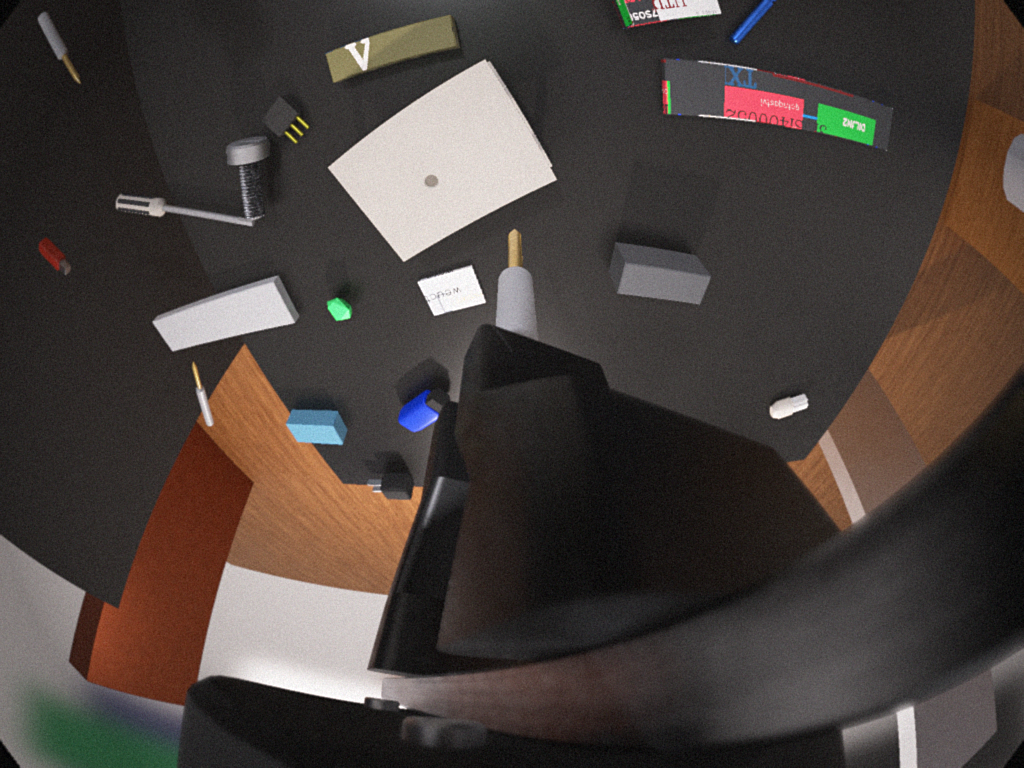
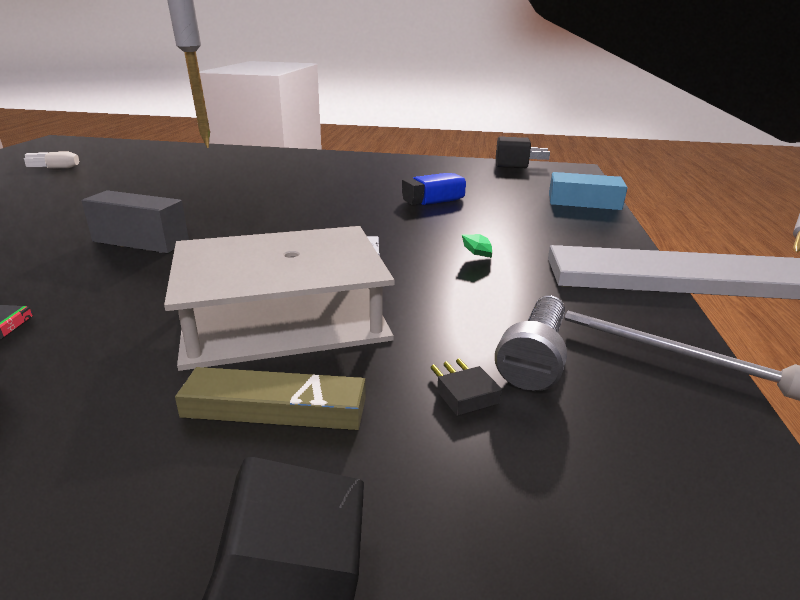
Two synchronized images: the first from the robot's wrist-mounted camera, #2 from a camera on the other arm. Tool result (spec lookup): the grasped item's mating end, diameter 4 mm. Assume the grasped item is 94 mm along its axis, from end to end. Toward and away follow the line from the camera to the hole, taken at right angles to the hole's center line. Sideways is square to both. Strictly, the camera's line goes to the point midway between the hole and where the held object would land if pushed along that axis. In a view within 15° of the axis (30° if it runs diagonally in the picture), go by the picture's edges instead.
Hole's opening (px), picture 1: (431, 181)
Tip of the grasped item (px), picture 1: (514, 229)
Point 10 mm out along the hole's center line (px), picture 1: (426, 188)
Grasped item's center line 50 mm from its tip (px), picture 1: (516, 310)
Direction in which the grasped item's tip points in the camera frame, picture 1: [0.00, -0.69, 0.72]
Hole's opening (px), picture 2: (291, 254)
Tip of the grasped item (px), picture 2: (207, 148)
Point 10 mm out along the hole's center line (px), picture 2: (289, 230)
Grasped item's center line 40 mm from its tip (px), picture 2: (186, 34)
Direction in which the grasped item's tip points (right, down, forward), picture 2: [0.01, 0.86, 0.50]
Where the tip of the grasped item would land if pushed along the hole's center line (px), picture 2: (221, 238)
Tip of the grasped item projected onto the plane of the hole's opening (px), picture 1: (515, 195)

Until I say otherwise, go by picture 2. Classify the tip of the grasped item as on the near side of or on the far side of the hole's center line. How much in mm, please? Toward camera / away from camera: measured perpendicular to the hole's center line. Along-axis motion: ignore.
Far side, 23.1 mm

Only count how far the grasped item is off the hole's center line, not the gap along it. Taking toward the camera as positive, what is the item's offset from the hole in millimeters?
-23.1 mm

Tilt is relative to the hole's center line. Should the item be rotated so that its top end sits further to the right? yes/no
yes

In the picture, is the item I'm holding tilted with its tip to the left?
No

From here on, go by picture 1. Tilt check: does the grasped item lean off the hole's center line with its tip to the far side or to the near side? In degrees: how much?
Far side, 3 degrees
